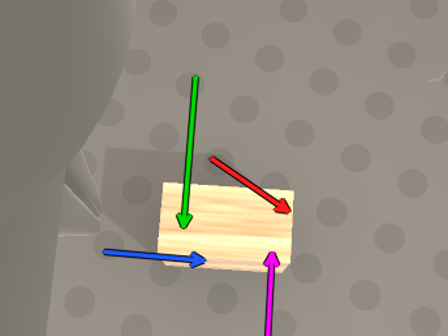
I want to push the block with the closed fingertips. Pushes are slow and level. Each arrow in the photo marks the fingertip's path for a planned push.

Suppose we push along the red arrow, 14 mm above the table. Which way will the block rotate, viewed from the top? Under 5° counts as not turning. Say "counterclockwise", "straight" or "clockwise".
clockwise
